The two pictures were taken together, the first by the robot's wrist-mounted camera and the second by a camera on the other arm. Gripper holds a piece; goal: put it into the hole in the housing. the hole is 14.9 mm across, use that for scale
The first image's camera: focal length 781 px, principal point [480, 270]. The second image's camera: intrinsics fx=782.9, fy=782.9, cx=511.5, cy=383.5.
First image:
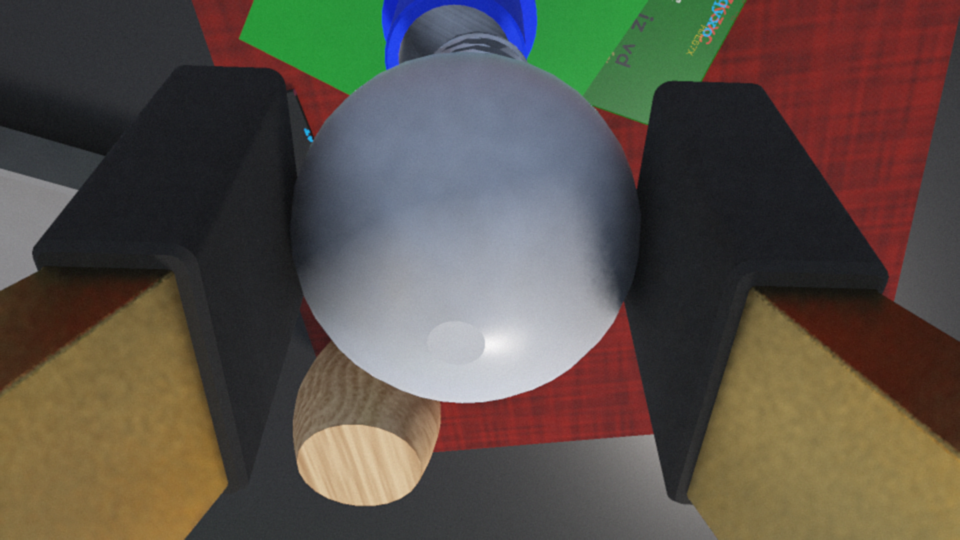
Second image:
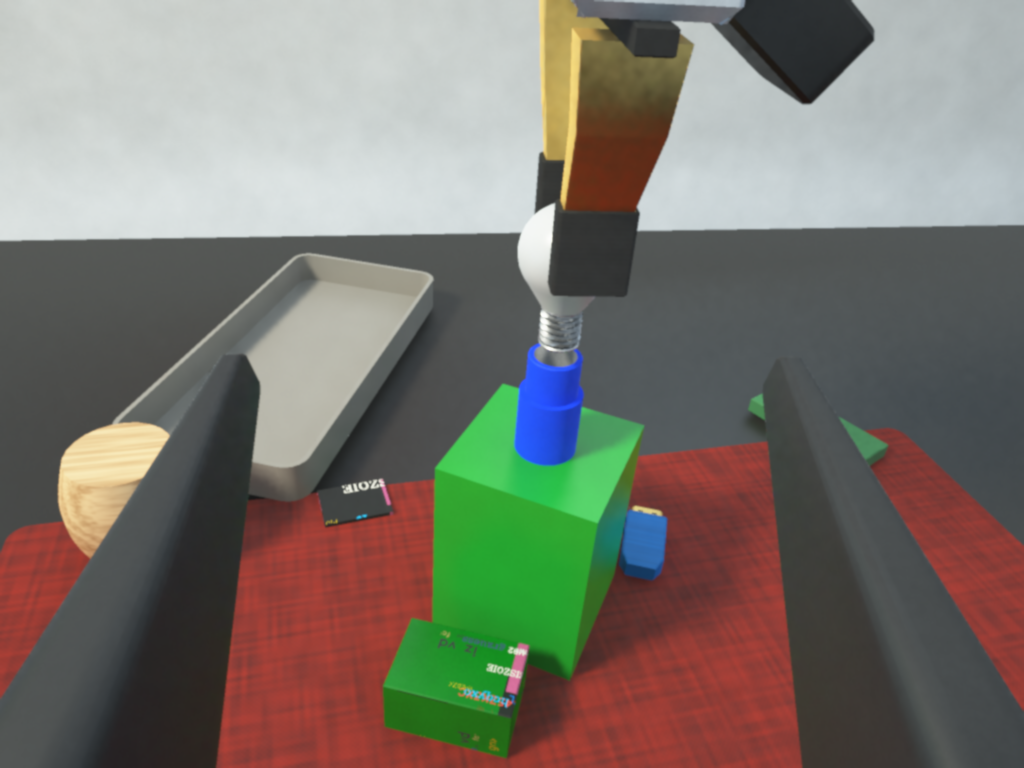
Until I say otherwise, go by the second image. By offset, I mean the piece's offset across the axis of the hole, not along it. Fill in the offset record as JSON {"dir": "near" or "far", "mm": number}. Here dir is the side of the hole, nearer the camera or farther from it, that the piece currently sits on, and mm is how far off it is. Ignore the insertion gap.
{"dir": "near", "mm": 3.1}
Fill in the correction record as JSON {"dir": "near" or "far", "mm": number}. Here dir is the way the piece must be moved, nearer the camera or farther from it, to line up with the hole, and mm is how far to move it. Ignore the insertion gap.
{"dir": "far", "mm": 3.1}
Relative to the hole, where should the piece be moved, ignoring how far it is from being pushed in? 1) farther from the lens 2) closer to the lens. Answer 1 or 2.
1
